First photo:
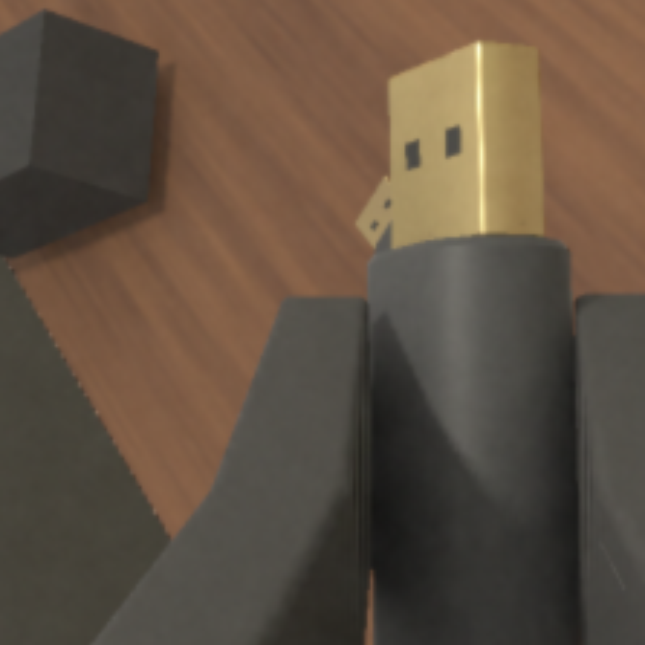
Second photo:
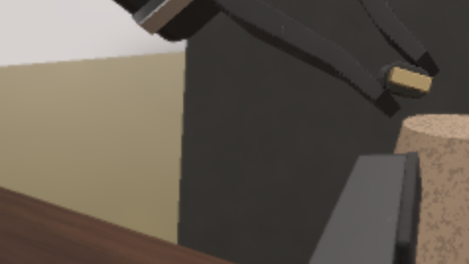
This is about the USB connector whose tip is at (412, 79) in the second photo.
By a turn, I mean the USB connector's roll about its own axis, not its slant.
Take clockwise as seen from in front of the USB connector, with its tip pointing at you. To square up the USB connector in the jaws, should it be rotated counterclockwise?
no
